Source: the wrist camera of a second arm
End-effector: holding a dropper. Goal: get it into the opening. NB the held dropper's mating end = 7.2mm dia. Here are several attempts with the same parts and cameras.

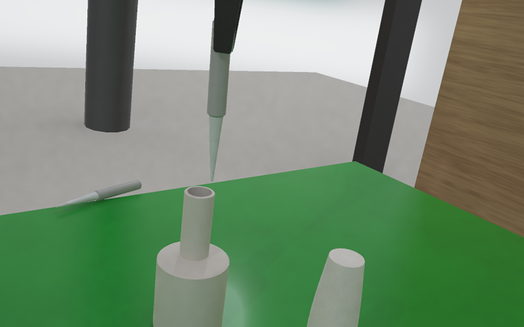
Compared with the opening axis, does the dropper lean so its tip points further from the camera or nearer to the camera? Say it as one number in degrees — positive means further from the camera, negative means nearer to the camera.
3
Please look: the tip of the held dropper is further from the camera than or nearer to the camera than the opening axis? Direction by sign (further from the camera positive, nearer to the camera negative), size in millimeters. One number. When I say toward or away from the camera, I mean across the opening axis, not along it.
-1
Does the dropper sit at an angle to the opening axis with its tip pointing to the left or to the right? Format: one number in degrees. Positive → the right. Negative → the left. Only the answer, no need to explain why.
2
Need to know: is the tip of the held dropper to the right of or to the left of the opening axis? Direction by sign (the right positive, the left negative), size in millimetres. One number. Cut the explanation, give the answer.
6
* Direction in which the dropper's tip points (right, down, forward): [-0.11, 0.92, 0.39]
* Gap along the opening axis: 7 mm

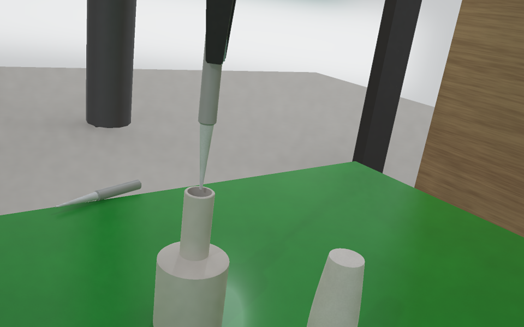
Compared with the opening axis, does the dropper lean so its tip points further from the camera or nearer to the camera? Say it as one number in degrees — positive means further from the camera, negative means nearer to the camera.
0
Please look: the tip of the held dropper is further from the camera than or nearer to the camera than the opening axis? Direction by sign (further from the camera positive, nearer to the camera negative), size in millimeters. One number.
3
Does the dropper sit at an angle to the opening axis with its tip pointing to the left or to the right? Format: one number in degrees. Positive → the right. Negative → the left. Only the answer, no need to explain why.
0
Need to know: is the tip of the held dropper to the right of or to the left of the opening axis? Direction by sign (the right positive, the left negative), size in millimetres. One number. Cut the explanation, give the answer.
0
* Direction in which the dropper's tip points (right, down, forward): [-0.13, 0.94, 0.33]
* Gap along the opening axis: 0 mm

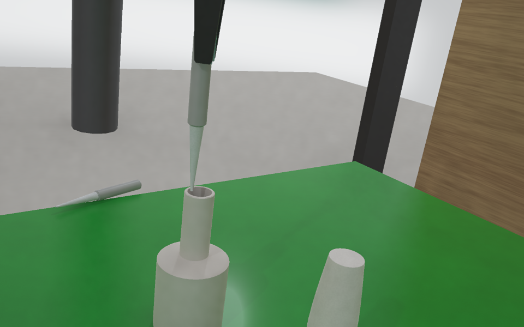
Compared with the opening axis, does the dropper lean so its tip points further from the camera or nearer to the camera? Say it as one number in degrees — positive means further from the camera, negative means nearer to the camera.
3
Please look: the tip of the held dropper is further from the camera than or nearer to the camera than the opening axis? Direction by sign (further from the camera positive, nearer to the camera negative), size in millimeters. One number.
-2
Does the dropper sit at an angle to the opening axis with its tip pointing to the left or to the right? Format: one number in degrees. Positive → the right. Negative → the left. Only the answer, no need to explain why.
0
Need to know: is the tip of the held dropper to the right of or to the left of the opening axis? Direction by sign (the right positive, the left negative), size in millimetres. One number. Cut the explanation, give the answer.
-4
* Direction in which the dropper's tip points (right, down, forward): [-0.13, 0.92, 0.38]
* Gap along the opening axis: 1 mm

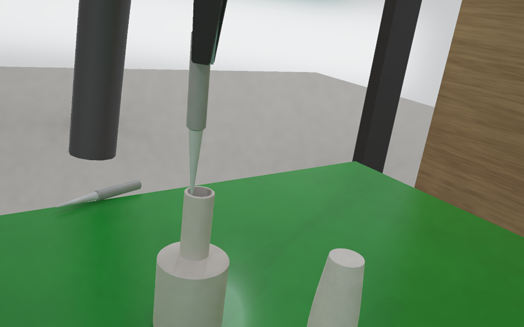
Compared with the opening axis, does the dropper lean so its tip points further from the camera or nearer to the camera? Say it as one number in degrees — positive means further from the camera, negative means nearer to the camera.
7
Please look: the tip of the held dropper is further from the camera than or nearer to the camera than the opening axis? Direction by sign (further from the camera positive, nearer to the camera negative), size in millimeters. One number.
-8
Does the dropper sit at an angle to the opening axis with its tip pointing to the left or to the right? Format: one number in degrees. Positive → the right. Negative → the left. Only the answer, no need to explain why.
1
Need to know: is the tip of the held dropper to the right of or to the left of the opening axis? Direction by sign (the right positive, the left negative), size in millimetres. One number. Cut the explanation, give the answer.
-4
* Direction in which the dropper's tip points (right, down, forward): [-0.12, 0.89, 0.44]
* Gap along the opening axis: 2 mm

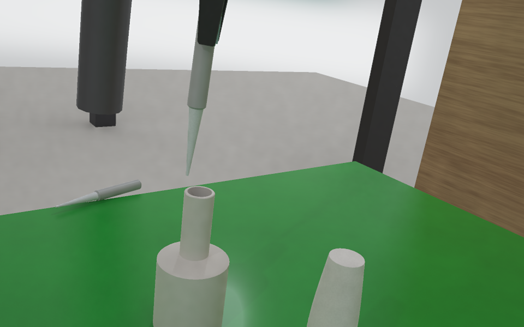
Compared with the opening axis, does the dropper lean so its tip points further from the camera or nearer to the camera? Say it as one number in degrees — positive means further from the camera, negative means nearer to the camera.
1
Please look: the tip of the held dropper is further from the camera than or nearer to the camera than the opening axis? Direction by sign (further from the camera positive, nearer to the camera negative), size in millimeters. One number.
-1
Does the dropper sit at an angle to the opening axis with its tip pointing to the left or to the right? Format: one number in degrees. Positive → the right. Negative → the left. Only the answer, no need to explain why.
-3
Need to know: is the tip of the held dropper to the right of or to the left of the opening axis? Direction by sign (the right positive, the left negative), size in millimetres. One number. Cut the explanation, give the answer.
-7
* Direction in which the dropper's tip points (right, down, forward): [-0.18, 0.93, 0.33]
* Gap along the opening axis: 9 mm

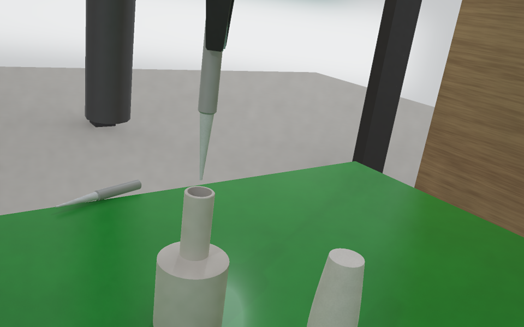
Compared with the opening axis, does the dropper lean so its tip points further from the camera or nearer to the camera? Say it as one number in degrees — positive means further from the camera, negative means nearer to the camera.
0
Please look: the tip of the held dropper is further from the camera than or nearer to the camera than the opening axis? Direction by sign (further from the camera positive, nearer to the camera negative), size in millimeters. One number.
0
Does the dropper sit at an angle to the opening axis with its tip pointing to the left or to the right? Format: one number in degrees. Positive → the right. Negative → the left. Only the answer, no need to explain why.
0
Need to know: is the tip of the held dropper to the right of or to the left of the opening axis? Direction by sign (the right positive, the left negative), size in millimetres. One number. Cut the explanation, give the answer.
0
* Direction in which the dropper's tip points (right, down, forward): [-0.13, 0.93, 0.33]
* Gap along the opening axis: 7 mm

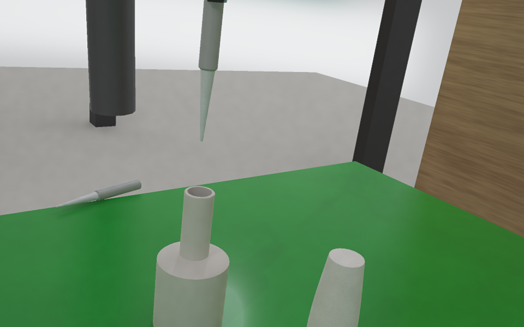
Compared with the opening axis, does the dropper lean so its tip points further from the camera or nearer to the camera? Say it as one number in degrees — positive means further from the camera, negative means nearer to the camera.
0
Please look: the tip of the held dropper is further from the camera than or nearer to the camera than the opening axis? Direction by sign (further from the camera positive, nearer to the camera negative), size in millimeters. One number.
0
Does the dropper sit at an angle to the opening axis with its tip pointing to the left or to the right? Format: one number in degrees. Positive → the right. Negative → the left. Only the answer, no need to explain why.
0
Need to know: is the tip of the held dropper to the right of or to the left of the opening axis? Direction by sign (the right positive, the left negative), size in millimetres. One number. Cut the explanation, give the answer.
-2
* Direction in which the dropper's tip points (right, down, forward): [-0.13, 0.93, 0.33]
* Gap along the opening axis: 28 mm

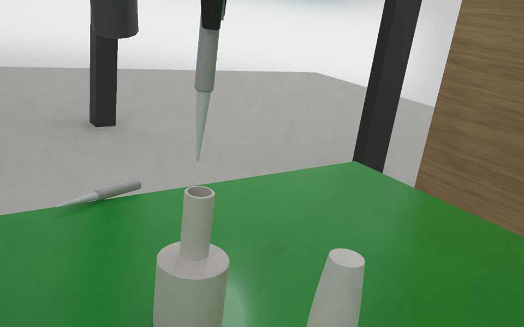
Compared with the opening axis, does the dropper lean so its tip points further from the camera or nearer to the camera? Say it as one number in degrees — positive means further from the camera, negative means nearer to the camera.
-1
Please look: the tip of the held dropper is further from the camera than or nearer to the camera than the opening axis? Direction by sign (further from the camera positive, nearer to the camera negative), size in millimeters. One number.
-3
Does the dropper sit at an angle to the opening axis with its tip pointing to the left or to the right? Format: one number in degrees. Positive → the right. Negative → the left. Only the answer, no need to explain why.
0
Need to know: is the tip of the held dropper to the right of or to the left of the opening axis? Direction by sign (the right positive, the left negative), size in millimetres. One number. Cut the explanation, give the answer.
-3
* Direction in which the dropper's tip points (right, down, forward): [-0.13, 0.94, 0.31]
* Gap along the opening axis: 18 mm
